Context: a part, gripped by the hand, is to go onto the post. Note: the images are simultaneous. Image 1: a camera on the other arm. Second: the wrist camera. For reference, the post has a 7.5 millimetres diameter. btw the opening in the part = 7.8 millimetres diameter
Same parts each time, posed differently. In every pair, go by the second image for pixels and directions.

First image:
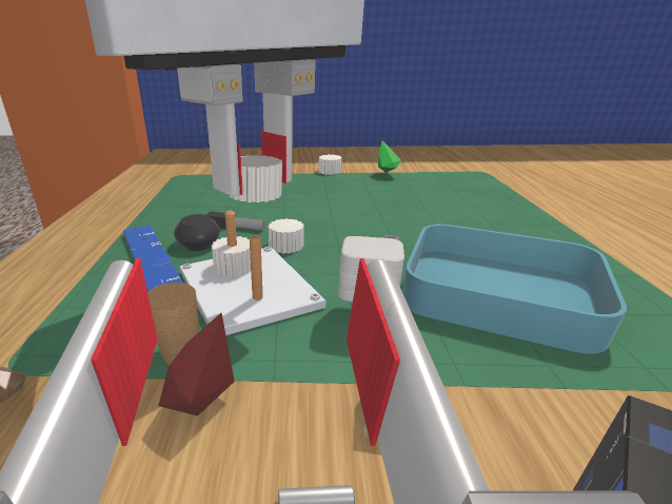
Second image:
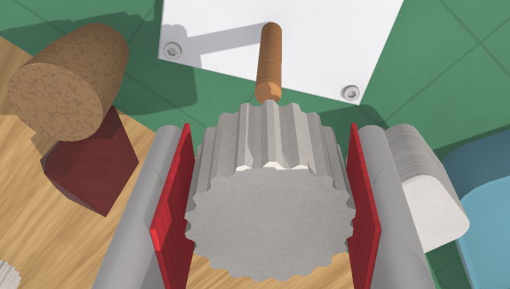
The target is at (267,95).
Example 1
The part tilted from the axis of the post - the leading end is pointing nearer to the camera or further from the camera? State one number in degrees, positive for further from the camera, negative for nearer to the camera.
0

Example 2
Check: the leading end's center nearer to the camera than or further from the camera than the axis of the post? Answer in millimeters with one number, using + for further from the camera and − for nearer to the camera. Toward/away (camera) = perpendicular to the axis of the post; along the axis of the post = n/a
0

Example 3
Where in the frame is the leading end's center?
(269,161)

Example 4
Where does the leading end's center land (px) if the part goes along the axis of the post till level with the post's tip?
(272,97)

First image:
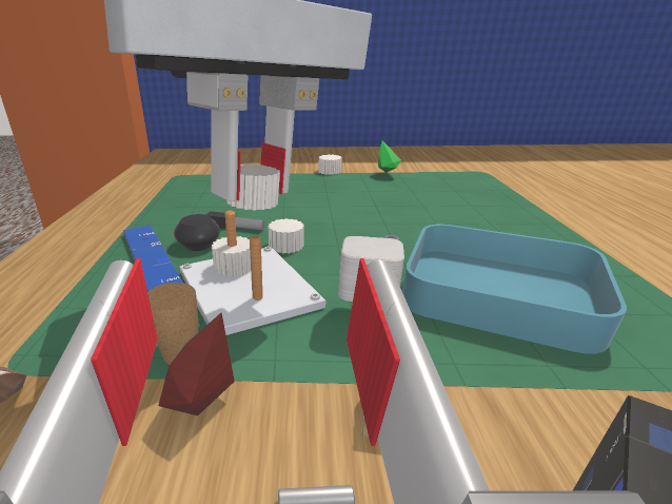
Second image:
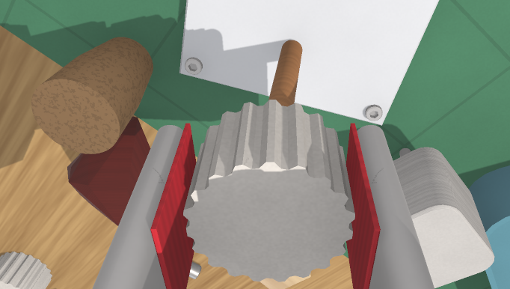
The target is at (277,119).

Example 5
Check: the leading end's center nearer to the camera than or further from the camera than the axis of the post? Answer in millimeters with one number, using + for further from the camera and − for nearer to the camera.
-3

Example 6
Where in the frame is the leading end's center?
(271,161)

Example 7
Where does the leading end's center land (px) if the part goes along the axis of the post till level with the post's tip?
(282,109)

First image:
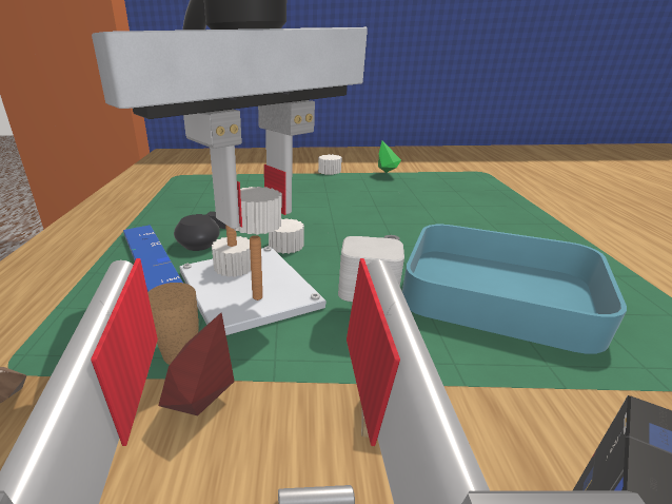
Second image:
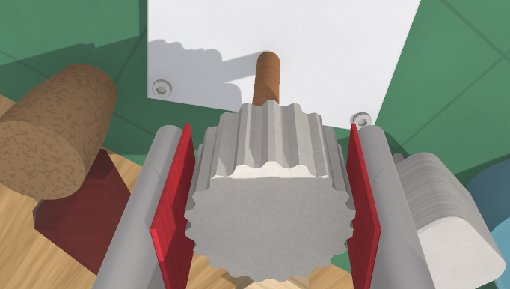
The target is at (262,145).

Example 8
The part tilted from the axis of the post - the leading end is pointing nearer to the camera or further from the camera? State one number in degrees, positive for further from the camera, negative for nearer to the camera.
0

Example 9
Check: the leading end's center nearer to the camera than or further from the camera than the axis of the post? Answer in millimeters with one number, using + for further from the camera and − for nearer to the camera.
-1

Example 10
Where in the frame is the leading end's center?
(270,161)

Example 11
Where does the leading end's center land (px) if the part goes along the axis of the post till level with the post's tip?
(271,141)

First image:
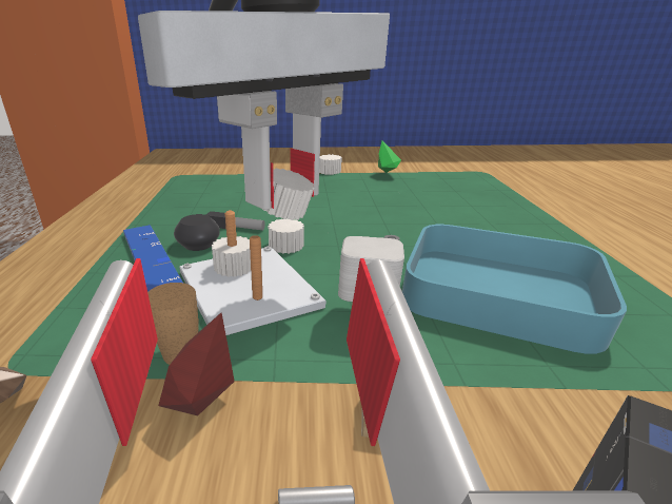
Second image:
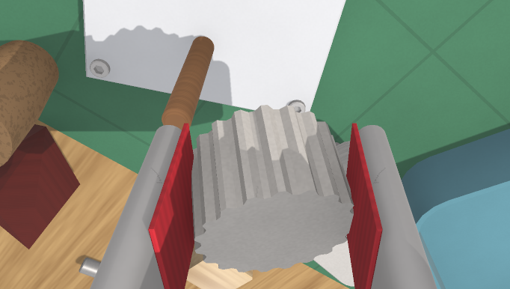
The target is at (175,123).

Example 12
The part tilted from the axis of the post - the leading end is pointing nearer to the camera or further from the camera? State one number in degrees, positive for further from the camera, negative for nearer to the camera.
-11

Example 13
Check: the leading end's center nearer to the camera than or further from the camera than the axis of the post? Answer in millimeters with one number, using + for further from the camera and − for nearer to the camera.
-7

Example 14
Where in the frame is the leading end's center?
(263,155)

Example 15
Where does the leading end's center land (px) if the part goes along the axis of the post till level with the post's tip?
(265,120)
